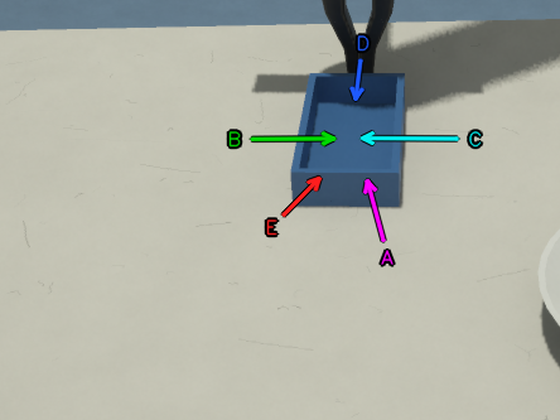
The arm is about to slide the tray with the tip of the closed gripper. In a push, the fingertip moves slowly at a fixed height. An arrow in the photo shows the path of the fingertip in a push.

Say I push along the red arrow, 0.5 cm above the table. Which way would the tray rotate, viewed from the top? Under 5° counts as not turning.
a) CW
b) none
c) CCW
b
